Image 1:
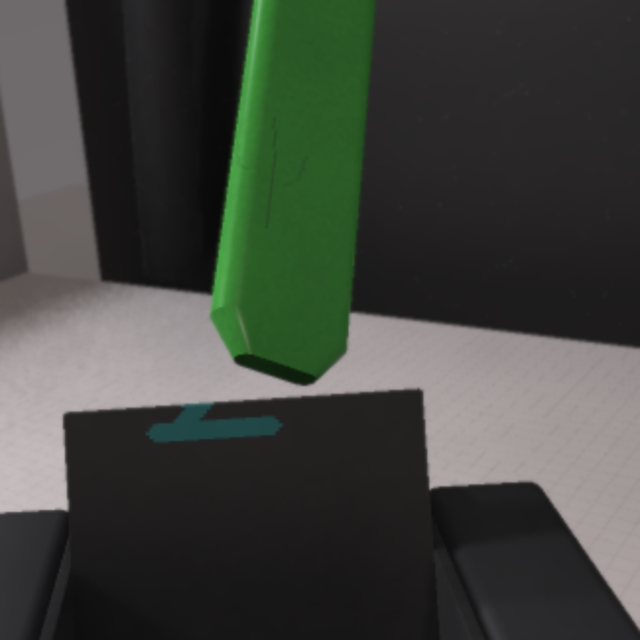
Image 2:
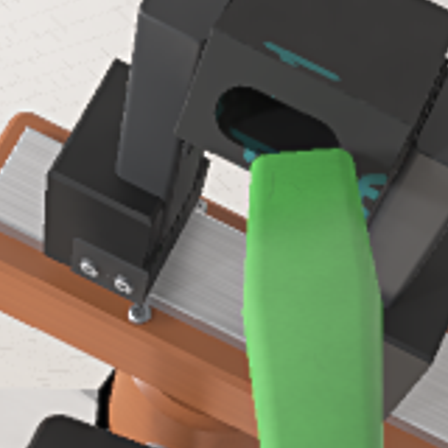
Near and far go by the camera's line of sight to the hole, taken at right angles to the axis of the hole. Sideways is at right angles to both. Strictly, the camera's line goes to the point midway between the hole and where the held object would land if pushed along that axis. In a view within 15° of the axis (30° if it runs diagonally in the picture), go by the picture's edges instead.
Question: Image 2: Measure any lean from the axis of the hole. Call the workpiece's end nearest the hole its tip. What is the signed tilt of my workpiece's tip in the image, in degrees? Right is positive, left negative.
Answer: -7.8°

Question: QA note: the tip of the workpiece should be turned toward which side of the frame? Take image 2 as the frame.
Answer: Right

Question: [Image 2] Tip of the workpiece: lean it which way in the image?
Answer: Right

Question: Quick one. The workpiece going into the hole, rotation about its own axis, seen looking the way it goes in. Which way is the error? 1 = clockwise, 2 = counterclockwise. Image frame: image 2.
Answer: 2

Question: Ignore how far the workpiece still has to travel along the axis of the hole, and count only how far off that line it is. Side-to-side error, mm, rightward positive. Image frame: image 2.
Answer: 5 mm

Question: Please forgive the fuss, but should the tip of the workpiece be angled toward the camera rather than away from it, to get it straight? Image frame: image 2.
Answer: Yes

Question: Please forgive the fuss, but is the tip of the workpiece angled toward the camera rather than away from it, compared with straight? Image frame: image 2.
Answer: No

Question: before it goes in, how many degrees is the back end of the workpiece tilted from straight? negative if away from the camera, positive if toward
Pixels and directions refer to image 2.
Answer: +20.6°
